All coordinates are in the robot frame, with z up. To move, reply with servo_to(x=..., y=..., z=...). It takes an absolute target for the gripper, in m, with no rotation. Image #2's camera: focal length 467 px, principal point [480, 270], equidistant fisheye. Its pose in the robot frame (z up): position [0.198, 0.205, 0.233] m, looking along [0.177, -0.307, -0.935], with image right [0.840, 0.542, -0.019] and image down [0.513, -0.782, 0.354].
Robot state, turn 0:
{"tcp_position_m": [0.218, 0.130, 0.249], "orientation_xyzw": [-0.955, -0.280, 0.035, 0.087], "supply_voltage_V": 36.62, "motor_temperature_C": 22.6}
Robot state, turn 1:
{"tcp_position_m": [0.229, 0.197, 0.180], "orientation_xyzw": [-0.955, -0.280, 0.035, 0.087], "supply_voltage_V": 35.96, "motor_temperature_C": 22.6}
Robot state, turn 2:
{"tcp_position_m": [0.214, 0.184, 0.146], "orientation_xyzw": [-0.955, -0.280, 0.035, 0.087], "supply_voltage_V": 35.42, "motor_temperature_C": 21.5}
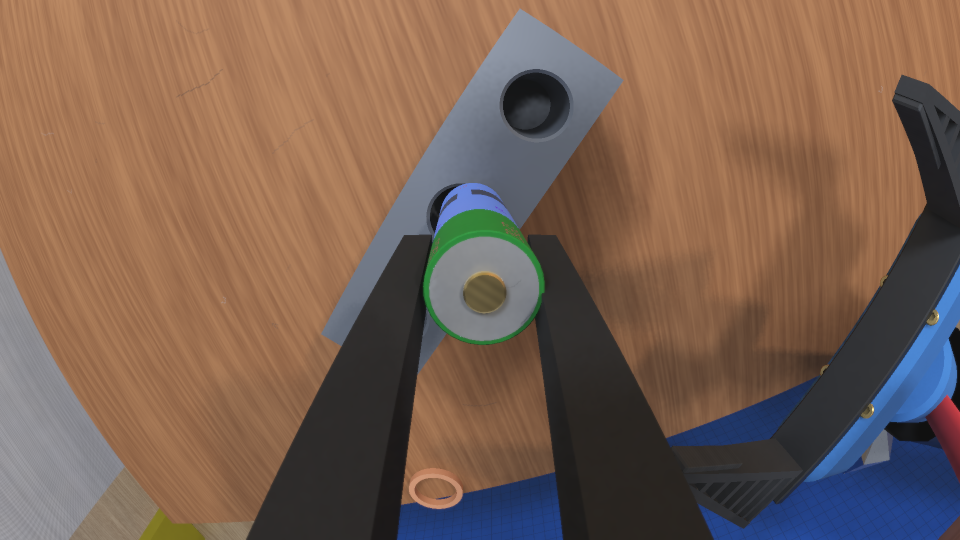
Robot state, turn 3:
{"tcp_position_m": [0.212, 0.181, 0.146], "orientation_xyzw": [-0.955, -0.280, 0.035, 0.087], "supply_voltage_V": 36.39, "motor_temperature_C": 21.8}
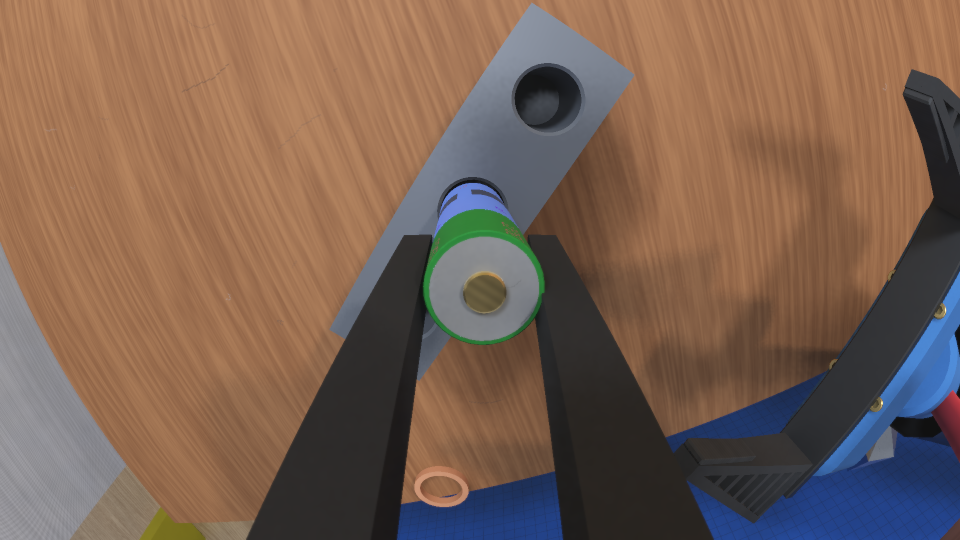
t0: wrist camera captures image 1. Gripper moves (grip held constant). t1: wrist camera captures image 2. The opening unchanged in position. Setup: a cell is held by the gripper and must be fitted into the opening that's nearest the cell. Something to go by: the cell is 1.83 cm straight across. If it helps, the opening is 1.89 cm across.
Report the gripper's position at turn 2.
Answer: [0.214, 0.184, 0.146]
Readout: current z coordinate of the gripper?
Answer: 0.146
